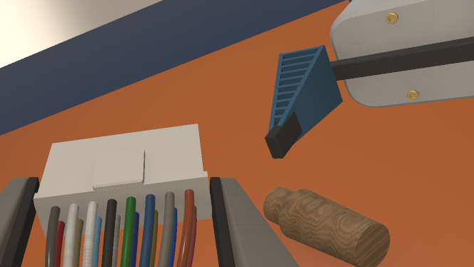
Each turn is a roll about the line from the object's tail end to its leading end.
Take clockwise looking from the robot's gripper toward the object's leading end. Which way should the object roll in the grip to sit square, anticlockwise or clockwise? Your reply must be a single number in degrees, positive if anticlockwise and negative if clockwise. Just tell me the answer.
-9

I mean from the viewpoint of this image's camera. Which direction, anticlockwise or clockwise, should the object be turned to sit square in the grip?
clockwise
